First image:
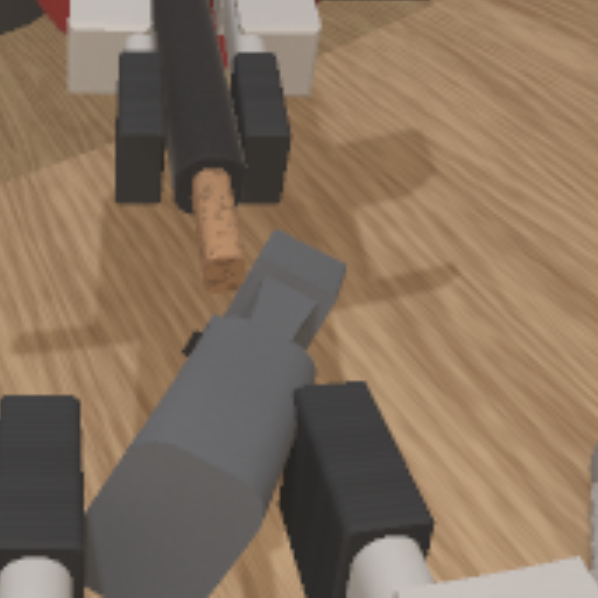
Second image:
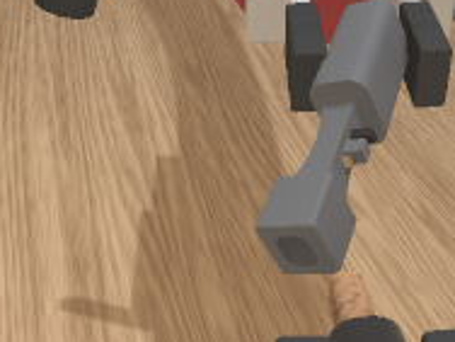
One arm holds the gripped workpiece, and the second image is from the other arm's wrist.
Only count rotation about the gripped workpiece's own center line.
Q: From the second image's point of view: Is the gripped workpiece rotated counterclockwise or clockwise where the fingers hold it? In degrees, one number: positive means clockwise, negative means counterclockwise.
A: -26
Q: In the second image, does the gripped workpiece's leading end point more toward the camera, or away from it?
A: toward
